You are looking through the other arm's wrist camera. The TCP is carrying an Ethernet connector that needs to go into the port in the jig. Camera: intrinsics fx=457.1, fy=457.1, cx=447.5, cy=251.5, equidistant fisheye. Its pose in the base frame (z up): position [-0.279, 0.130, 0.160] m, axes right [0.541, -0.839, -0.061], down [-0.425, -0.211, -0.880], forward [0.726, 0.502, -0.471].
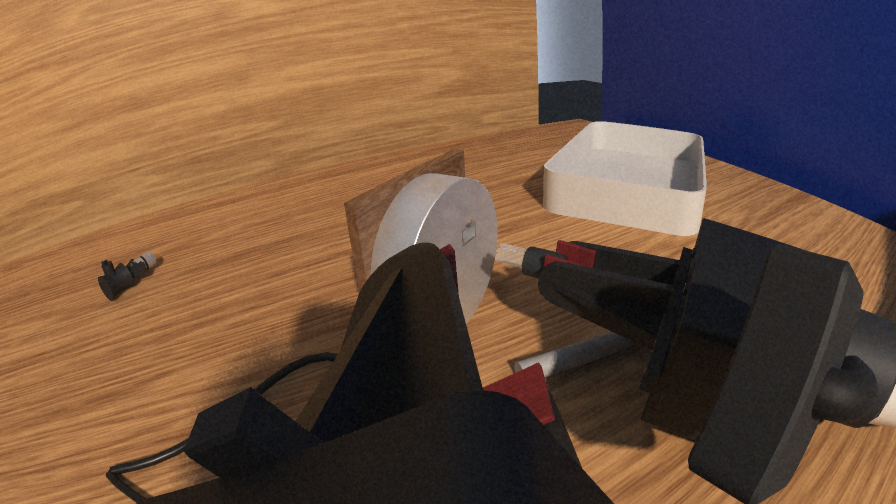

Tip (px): x=500, y=254
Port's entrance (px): x=469, y=233
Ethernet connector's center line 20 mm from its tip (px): x=536, y=262
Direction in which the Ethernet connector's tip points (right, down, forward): [-0.84, -0.21, 0.50]
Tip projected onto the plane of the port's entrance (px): x=469, y=246
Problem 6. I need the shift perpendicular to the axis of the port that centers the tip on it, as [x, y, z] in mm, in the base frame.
[-0.2, 0.0, 7.7]
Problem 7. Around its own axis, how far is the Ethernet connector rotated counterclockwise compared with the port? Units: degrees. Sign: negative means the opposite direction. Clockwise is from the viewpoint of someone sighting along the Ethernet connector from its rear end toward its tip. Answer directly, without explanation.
-27
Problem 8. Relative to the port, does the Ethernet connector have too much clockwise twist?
Yes.
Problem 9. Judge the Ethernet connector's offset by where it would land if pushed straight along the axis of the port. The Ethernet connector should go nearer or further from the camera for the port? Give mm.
Nearer, 4.1 mm.
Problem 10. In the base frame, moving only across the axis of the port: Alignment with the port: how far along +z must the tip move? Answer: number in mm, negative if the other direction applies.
7.7
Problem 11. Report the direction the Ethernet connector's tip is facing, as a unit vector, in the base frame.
[0.00, 1.00, 0.00]
